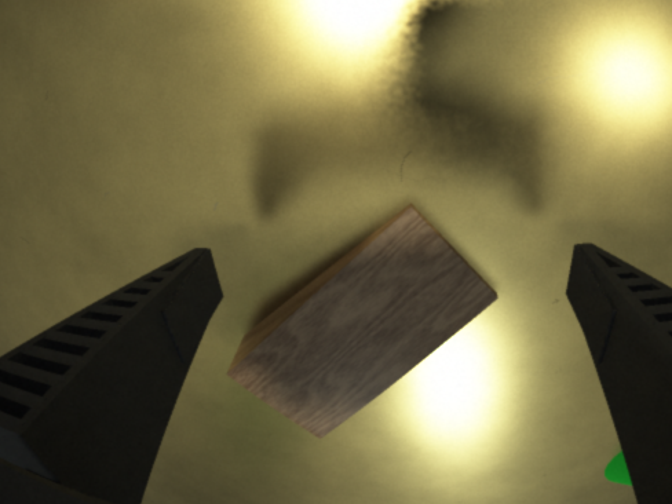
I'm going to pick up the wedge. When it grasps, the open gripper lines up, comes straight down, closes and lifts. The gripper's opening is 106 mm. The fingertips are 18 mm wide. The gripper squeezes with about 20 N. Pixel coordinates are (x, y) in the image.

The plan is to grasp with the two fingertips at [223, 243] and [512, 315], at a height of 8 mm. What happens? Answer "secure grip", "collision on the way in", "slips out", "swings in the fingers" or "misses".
slips out
